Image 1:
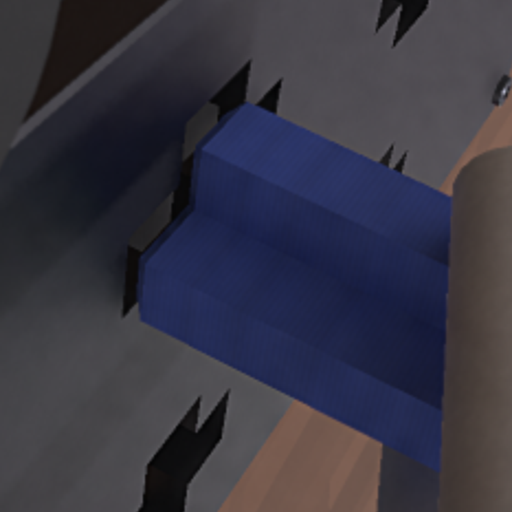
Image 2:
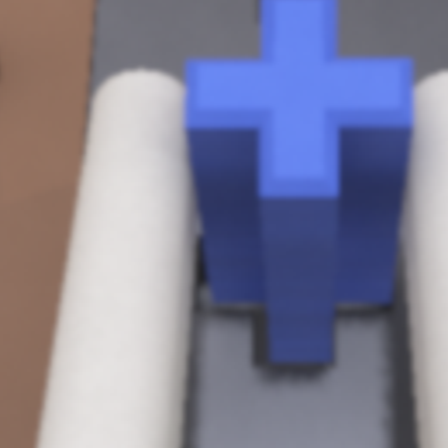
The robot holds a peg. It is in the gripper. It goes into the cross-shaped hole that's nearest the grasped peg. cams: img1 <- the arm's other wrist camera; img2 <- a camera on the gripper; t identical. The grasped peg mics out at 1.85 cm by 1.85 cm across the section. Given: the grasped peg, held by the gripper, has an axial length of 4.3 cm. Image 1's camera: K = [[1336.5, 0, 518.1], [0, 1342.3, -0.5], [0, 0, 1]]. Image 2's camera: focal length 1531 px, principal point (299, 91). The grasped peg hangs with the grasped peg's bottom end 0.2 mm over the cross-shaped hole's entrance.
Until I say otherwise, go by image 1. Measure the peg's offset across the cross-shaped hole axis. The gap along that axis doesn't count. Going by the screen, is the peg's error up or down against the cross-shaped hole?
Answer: The error is down on the screen.
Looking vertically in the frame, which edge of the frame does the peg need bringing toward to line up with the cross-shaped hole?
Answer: The top edge
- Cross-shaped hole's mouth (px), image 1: (206, 191)
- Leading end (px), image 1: (200, 207)
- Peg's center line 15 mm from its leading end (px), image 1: (373, 290)
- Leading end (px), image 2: (301, 279)
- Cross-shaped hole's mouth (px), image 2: (294, 271)
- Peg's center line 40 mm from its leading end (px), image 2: (299, 105)
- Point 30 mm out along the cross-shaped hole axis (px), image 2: (292, 148)
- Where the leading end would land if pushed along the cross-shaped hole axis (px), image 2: (301, 280)
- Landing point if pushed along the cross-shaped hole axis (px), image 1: (198, 206)
